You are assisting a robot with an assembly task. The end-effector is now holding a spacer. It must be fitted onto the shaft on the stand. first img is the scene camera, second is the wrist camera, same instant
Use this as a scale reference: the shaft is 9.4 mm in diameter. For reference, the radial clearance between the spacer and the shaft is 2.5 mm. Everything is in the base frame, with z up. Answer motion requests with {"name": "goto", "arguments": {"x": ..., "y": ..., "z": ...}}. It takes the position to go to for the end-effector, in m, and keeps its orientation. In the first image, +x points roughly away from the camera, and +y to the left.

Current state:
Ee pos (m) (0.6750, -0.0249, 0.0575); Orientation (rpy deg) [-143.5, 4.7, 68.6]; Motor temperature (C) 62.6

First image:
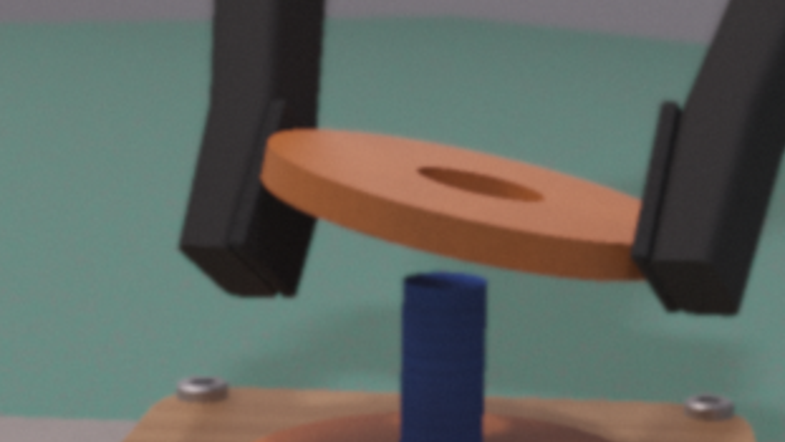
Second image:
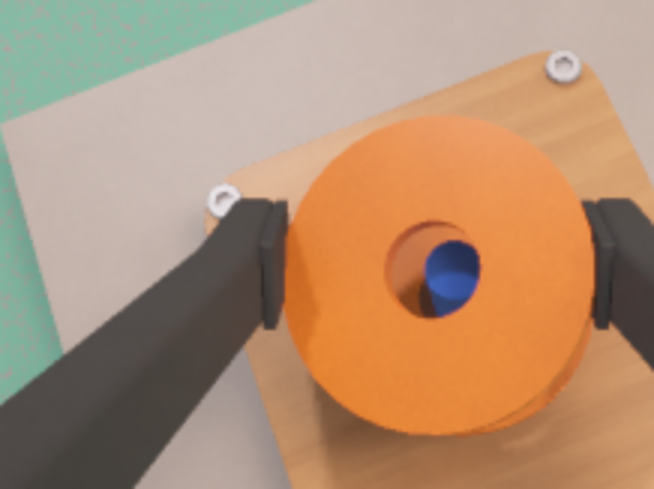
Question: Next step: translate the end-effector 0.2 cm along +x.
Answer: {"name": "goto", "arguments": {"x": 0.6770, "y": -0.0249, "z": 0.0575}}
